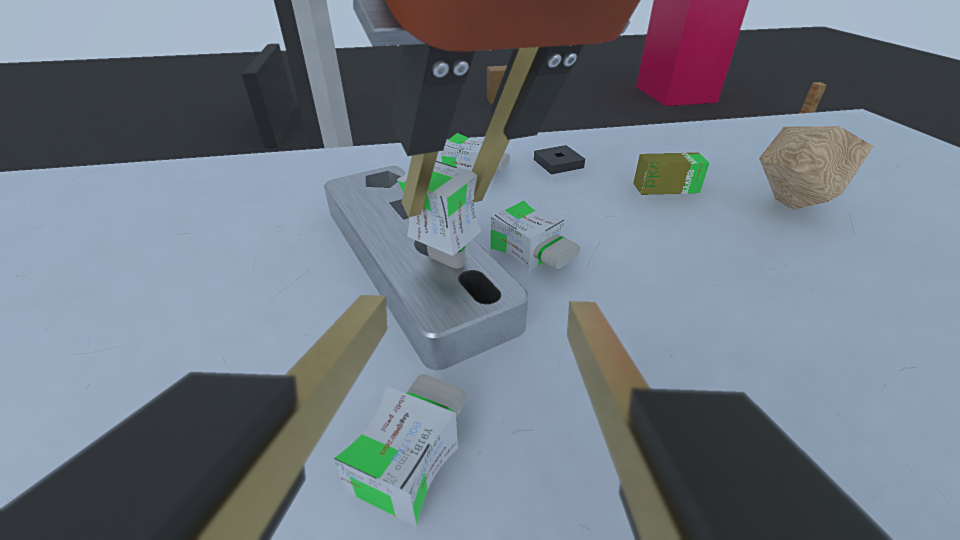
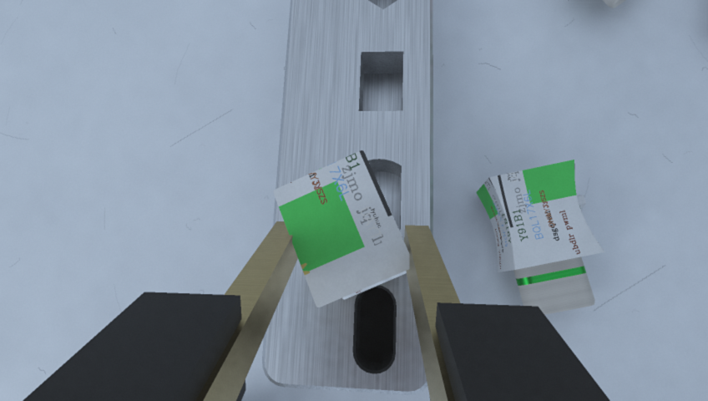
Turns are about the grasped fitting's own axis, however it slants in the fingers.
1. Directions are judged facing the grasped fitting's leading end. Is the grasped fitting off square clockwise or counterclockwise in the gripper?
clockwise

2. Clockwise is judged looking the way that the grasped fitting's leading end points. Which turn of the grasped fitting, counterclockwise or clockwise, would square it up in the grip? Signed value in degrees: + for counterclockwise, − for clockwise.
-25

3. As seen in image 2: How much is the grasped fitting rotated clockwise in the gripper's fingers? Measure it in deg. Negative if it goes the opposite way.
-25
